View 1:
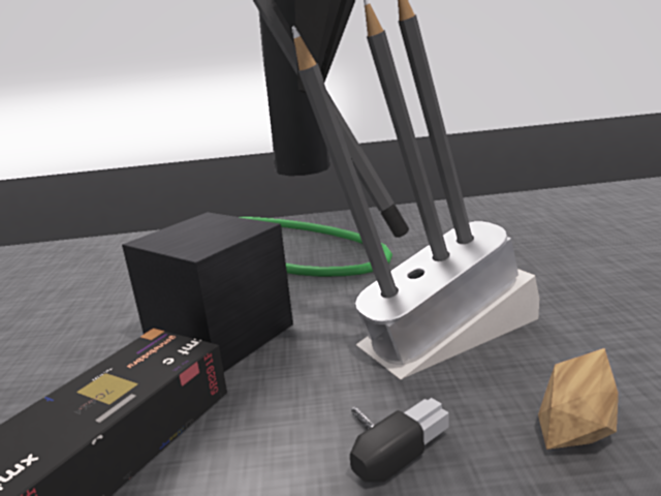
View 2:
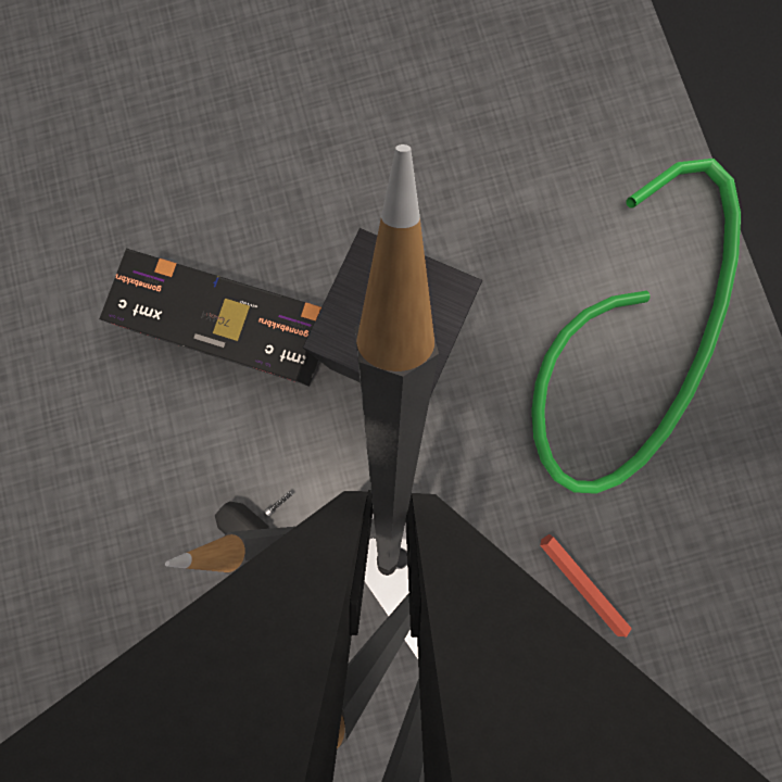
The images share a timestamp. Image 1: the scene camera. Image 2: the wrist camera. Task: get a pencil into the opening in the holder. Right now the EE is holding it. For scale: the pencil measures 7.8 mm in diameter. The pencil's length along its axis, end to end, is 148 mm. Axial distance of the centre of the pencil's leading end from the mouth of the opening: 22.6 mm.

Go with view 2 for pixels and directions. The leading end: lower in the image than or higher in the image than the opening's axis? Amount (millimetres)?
0 mm
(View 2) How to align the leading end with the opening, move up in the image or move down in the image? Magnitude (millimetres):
0 mm
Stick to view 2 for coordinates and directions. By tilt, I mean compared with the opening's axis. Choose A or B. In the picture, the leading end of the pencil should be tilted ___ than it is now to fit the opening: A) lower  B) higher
B
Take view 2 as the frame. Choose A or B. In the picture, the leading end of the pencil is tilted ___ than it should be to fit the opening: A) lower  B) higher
A
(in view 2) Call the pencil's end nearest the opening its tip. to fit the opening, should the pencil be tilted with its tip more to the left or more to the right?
right
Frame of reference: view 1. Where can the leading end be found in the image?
(402, 234)
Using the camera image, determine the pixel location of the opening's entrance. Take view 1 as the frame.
(415, 273)
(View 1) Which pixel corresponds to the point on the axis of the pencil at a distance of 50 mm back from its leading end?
(346, 140)
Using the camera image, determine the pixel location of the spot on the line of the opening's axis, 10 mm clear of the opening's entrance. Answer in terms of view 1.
(410, 256)
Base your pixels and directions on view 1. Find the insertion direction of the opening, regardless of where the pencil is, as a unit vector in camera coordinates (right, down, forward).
[0.34, 0.82, 0.46]
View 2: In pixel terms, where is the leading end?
(387, 564)
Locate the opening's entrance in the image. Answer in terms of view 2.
(398, 557)
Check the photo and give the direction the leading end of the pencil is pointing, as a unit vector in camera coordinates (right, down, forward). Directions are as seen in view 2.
[-0.02, 0.54, 0.84]
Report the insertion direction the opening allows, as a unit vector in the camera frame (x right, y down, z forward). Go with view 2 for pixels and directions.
[0.21, 0.30, 0.93]
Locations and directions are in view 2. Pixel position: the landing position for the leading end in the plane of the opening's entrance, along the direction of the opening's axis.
(398, 557)
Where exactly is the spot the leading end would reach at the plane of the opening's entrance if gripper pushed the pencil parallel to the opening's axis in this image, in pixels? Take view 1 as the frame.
(415, 273)
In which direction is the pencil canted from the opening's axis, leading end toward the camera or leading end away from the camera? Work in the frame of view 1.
Toward
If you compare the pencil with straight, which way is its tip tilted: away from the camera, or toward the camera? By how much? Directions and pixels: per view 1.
Toward the camera, 16 degrees
